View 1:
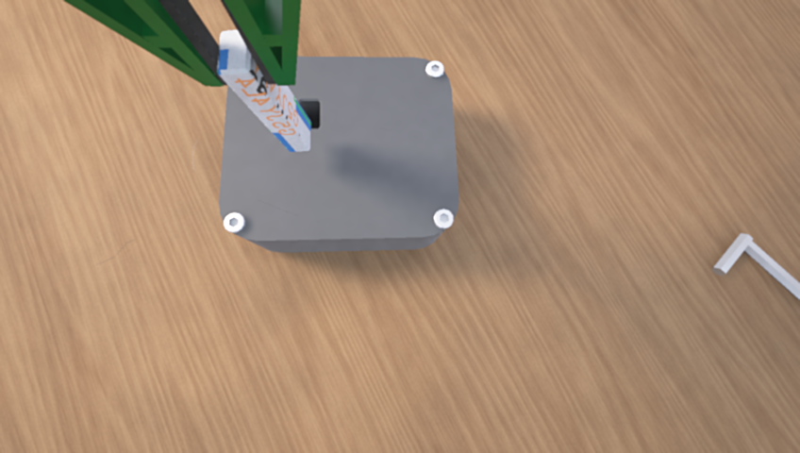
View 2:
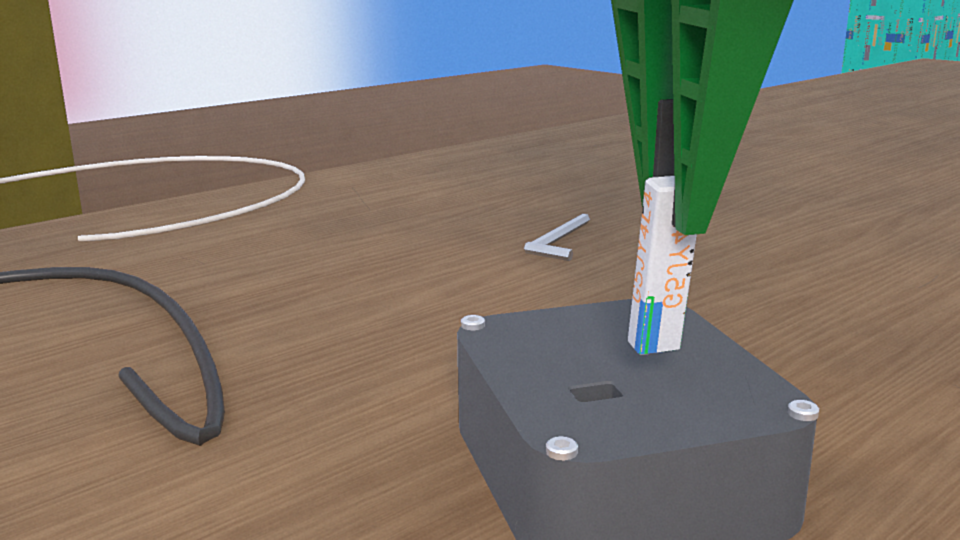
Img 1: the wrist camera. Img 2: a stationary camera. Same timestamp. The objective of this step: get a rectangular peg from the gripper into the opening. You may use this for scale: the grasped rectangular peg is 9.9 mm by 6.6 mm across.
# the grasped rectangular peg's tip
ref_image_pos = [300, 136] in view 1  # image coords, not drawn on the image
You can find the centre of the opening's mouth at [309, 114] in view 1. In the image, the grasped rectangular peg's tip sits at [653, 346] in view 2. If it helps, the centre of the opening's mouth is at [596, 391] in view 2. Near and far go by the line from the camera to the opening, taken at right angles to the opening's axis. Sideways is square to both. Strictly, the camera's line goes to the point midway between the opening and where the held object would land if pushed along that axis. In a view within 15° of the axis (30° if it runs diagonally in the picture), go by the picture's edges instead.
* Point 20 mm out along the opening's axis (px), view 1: [295, 76]
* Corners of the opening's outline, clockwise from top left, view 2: [568, 387], [612, 381], [625, 395], [580, 401]
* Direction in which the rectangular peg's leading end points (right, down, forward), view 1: [0.08, 0.21, 0.98]
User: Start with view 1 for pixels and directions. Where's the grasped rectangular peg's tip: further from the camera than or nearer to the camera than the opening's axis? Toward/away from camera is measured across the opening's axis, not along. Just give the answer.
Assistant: Nearer
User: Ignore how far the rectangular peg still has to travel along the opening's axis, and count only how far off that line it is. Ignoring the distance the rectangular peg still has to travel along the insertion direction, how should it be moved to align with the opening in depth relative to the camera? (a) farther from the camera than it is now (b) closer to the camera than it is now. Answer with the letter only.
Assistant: a
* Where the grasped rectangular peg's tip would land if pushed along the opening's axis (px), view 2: [651, 385]
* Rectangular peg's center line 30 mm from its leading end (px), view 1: [252, 74]
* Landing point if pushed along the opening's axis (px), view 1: [306, 149]
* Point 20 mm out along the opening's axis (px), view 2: [599, 304]
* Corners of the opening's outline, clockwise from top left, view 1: [299, 99], [320, 100], [319, 128], [298, 128]
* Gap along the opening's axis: 9.2 mm
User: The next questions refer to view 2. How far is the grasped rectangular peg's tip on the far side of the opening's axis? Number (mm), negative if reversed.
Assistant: +4.7
